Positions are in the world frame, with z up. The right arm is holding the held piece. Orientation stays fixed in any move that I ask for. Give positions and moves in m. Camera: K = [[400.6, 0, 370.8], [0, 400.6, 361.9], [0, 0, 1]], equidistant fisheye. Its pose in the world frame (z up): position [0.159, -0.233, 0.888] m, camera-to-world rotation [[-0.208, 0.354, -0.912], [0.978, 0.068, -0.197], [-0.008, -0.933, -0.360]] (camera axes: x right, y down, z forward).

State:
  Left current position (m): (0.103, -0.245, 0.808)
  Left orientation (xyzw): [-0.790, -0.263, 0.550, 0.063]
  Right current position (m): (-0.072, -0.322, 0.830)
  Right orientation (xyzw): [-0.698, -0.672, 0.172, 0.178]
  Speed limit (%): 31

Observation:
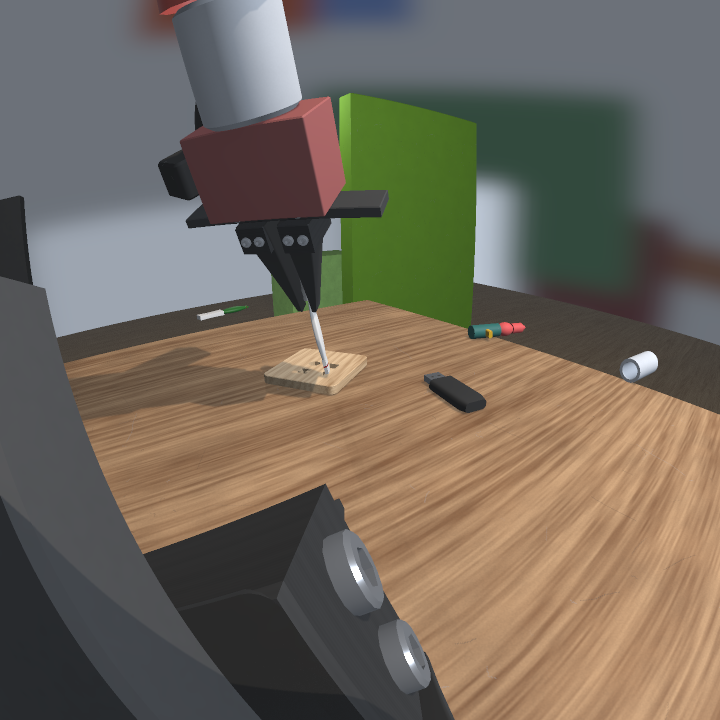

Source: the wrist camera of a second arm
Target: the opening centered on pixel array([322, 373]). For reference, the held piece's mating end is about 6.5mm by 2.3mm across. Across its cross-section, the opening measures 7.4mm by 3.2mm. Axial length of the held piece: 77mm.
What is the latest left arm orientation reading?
[-0.790, -0.263, 0.550, 0.063]

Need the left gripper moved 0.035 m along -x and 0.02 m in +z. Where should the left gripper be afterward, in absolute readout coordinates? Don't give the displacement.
(0.068, -0.245, 0.828)
